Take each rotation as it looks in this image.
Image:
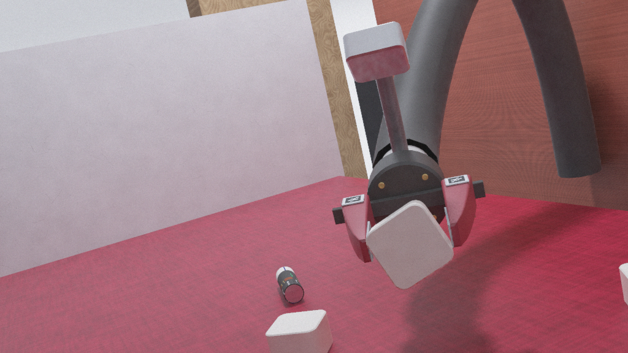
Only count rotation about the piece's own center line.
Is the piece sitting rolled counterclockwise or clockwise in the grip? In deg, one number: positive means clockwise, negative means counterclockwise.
-24
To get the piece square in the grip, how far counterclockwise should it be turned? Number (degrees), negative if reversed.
-24
